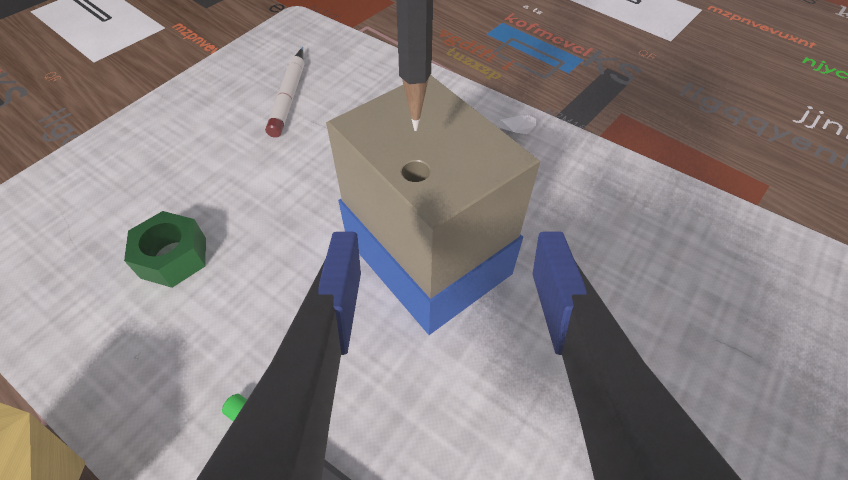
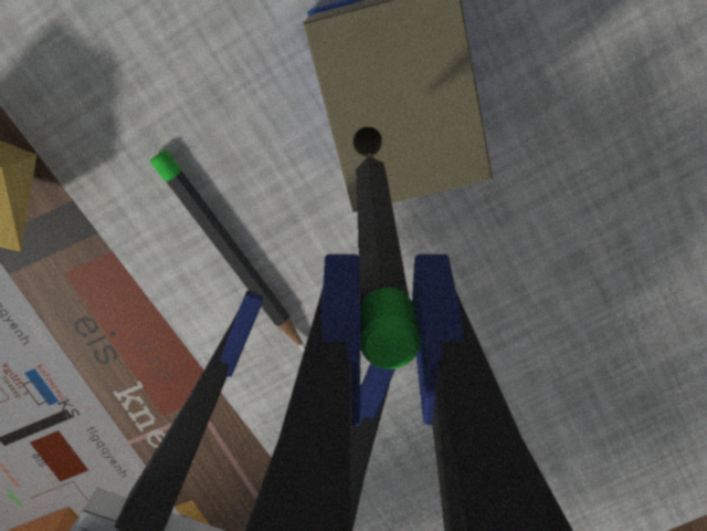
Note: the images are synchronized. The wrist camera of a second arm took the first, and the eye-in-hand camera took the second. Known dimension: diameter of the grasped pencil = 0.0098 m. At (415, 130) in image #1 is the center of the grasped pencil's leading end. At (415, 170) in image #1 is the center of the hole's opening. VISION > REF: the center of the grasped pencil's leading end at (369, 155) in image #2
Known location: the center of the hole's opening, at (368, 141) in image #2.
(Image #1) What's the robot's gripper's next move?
It's lined up and straight, so push it straight in.
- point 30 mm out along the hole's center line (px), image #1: (414, 106)
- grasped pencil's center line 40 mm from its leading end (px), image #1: (414, 18)
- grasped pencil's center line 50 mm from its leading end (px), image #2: (374, 201)
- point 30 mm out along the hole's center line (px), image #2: (370, 162)
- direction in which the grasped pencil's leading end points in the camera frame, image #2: [0.00, -0.39, 0.92]
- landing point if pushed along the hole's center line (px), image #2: (368, 141)
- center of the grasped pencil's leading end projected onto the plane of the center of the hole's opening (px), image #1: (416, 171)
